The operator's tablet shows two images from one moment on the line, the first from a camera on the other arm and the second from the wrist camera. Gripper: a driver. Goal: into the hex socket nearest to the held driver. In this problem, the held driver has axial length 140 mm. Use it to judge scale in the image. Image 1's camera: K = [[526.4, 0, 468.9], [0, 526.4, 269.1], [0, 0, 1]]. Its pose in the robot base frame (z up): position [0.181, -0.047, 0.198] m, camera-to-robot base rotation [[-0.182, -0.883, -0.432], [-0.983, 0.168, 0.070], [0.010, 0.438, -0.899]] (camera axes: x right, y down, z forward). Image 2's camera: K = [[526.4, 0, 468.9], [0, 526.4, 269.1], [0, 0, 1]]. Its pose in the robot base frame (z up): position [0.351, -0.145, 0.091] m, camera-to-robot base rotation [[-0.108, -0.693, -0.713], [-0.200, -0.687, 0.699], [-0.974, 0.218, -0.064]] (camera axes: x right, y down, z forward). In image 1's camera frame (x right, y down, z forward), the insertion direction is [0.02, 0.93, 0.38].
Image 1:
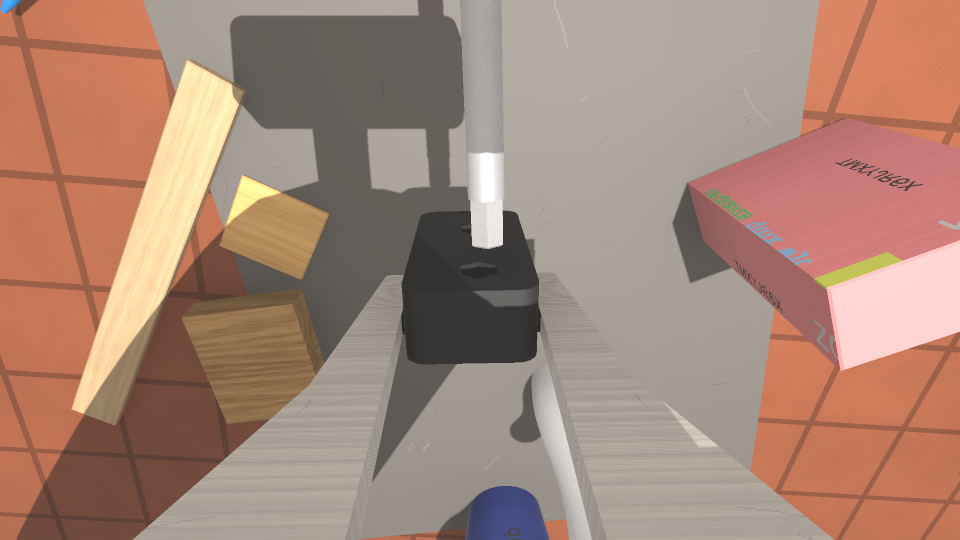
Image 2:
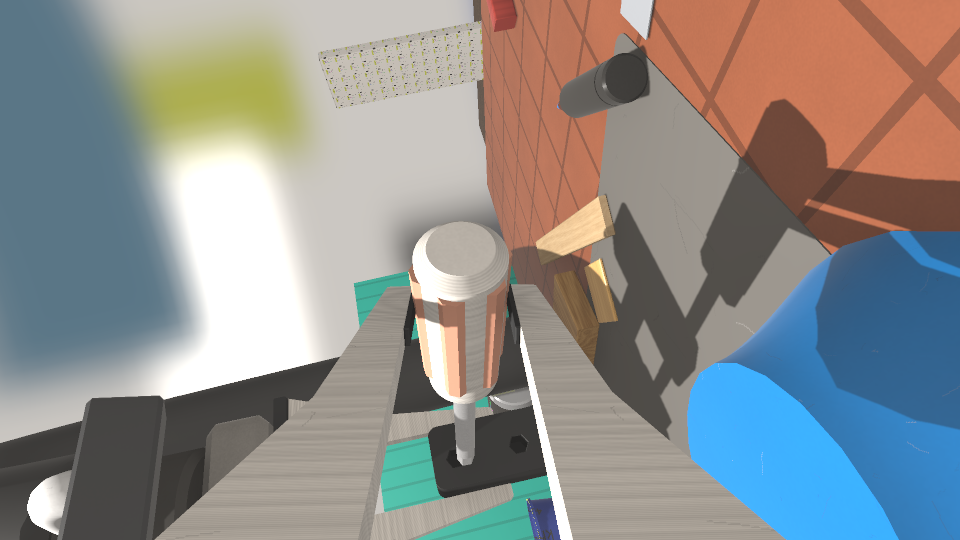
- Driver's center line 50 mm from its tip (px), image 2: [464, 411]
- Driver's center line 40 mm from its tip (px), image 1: [481, 37]
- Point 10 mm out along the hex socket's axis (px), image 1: [478, 223]
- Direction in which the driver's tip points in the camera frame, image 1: [0.04, 0.93, 0.37]
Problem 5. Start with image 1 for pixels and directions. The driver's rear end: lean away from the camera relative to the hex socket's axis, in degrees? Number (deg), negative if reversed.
1
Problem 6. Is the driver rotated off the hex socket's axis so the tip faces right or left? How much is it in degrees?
Right, 1°
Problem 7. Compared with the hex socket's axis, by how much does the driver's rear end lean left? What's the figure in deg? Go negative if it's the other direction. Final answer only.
1
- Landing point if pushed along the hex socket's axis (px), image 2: [465, 460]
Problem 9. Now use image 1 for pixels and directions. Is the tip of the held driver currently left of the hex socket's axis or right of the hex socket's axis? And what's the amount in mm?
Right, 1.9 mm
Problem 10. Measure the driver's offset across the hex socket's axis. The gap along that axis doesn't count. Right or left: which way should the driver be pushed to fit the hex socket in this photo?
It should be pushed to the left.
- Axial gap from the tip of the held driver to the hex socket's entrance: 4.3 mm
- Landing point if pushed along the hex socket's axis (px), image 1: [487, 263]
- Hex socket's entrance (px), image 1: [478, 269]
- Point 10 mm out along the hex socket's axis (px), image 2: [455, 450]
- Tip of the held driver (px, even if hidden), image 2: [465, 457]
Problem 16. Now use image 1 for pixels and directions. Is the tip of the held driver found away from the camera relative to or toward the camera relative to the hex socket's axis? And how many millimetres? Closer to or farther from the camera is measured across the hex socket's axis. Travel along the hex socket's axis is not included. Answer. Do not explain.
Away, 3.8 mm
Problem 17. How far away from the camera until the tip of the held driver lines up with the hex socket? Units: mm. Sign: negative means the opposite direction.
-3.8
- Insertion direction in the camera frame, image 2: [0.01, 0.58, 0.81]
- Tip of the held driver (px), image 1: [487, 244]
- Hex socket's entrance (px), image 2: [456, 457]
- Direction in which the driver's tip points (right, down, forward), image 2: [0.00, 0.60, 0.80]
